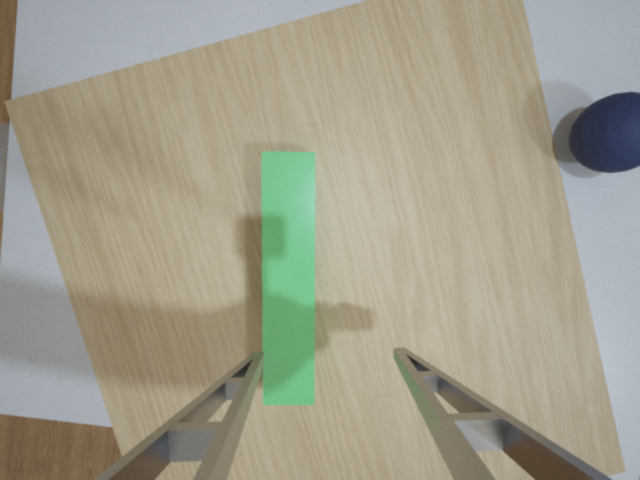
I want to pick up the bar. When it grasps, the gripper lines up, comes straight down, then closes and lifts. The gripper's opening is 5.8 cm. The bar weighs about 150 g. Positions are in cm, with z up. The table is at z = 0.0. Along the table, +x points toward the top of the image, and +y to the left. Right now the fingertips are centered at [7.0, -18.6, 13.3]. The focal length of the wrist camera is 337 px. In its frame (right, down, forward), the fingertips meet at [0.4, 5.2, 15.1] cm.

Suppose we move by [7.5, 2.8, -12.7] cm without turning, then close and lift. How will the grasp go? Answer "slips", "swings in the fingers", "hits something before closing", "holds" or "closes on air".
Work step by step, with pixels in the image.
Open fingertips: [252, 201] and [324, 199]
Their height above the table: 0.6 cm
Way in: clear.
The fingers overlap it by 1.4 cm from their tips.
Width at the pads: 4.0 cm
Once gripped, the pads press on it head-on.
Weight: about 150 g
Center of mass: [289, 279], 6.3 cm horizontally from the middle of where it's gripped
The pads can hold that.
Answer: holds

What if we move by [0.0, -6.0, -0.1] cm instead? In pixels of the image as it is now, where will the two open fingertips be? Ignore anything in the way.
[397, 355] and [524, 351]

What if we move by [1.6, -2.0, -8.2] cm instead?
[312, 285] and [396, 282]
